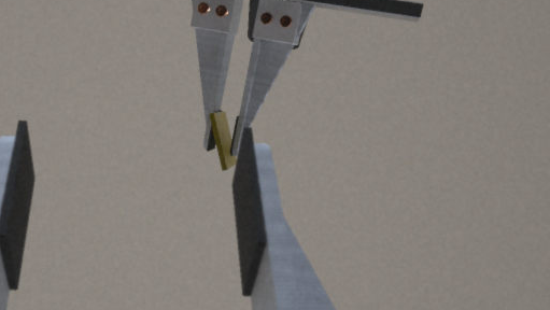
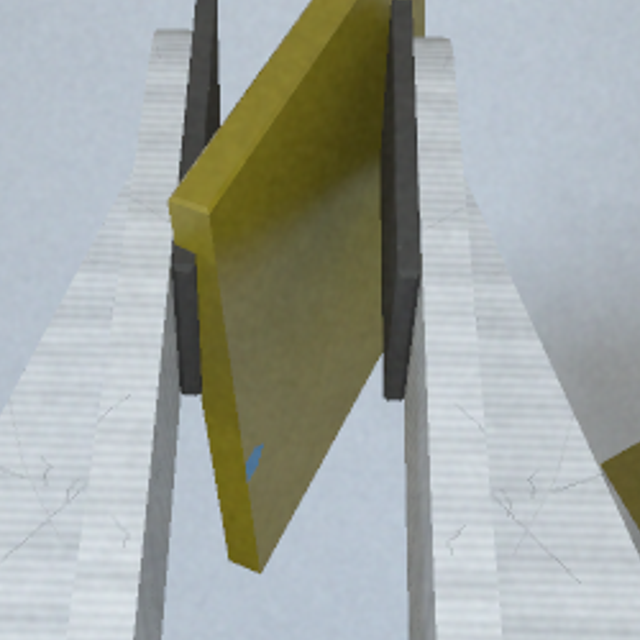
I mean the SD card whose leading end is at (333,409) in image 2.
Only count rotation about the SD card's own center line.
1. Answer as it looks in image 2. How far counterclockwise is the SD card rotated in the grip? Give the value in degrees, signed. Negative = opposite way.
-25
